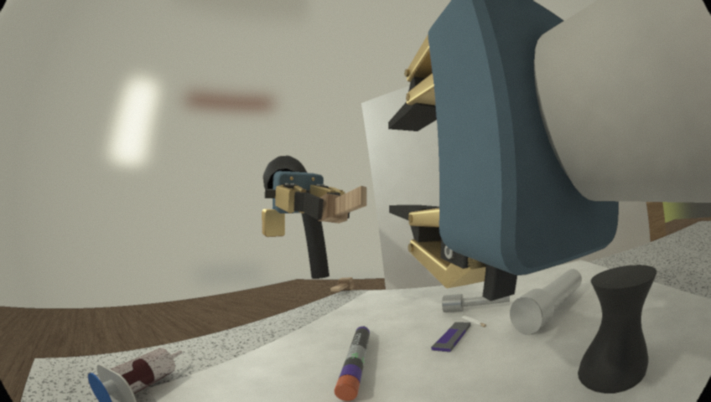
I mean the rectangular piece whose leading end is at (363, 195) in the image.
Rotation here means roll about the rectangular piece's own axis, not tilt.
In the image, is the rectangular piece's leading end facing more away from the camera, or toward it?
toward
